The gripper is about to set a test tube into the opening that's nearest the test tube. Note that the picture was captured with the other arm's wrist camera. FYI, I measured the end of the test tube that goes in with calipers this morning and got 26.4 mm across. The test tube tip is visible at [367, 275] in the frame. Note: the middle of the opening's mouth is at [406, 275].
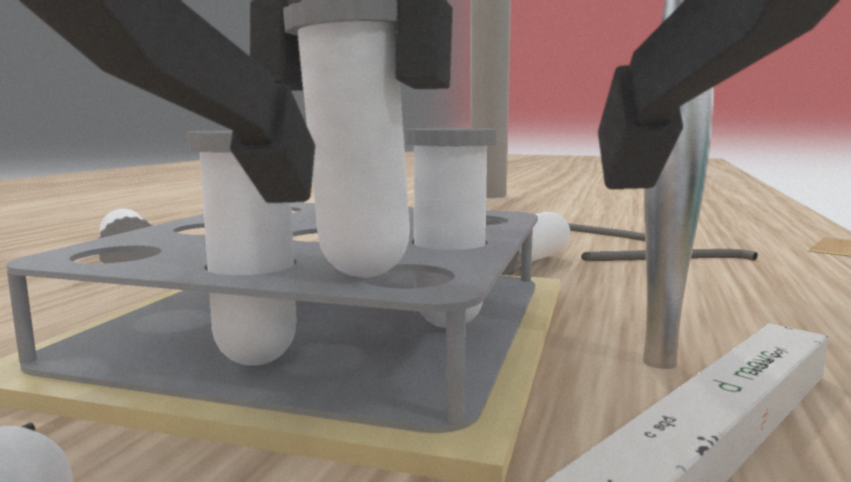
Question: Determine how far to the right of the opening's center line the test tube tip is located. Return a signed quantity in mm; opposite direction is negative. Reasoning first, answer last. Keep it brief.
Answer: Tip at [367, 275], opening at [406, 275]
Gap along the axis ≈ 0.3 mm
Pushed straight in, it lands at [367, 276]
Its miss has a component of 39.3 px to the left
Scale that way ≈ 3.41 px/mm
Offset = 39.3 / 3.41 = 11.5 mm
Answer: -11.5
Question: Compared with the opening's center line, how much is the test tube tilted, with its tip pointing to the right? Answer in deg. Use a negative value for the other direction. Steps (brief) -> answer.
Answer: Tip at [367, 275]
50 mm back along its center line: [353, 100]
If it were straight, that would be at [364, 100]
The difference has a component of 11.1 px to the left
At about 3.62 px/mm, that's 11.1 / 3.62 = 3.1 mm
Its rear end leans asin(3.1 / 50) = 4° that way, so its tip points to the right
Answer: +4
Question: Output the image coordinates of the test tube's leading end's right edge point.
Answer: [376, 274]
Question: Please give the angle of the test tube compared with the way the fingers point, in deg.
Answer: 8°
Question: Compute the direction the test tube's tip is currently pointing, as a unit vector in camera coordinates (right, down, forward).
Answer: [0.06, 0.98, 0.20]
